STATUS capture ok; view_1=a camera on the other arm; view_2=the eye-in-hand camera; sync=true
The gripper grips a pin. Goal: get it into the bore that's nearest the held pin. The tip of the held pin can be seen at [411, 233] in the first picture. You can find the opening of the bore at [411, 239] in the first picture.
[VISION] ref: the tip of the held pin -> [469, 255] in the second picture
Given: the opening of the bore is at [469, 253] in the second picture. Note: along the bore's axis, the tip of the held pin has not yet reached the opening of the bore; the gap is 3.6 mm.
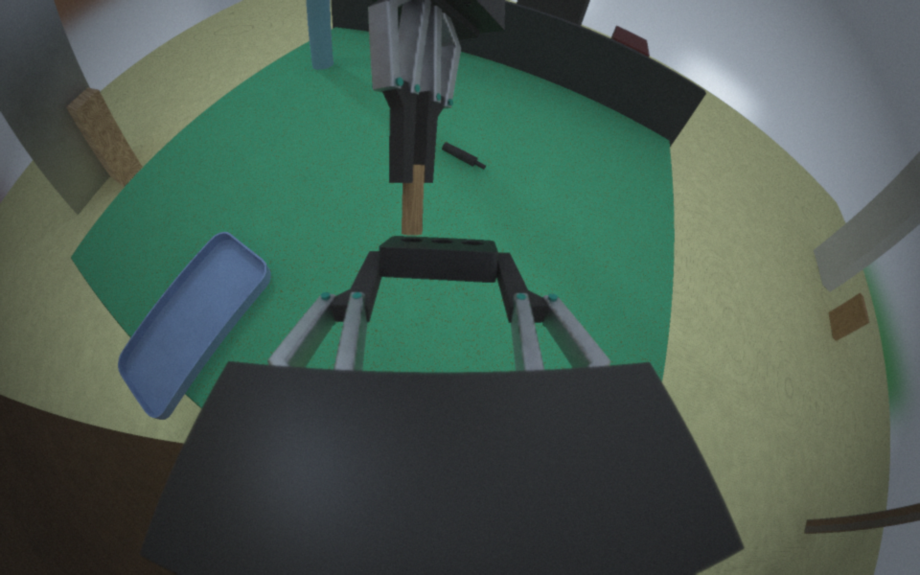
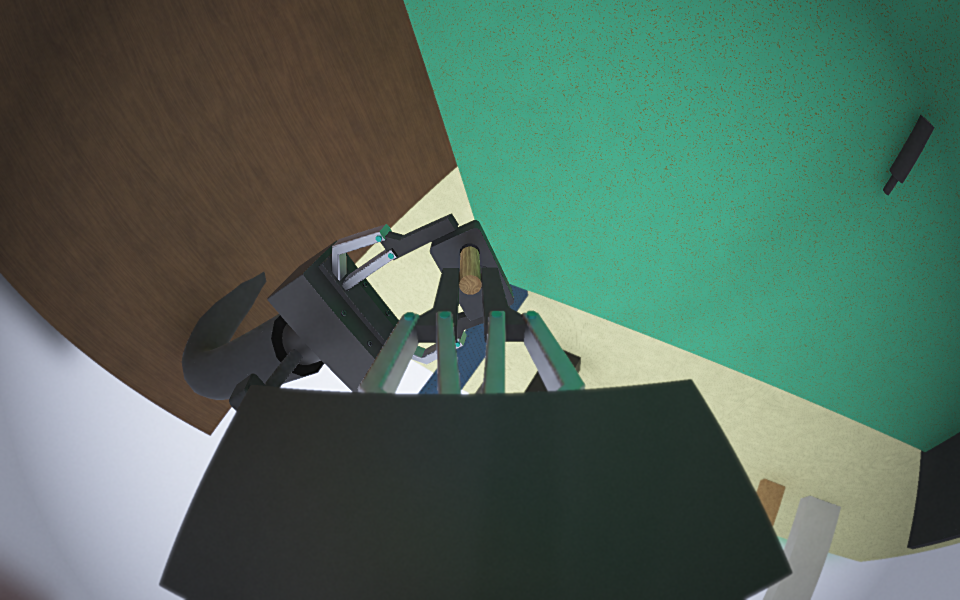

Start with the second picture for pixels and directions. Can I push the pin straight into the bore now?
Yes. It's lined up and straight, so slide it straight in.
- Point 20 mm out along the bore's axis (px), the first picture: [412, 205]
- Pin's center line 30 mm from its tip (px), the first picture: [413, 180]
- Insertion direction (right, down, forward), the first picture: [-0.05, 0.95, 0.31]
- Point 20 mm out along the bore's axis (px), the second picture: [469, 266]
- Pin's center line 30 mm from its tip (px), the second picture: [470, 277]
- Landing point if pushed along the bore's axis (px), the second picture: [469, 252]
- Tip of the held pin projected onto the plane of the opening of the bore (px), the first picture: [411, 239]
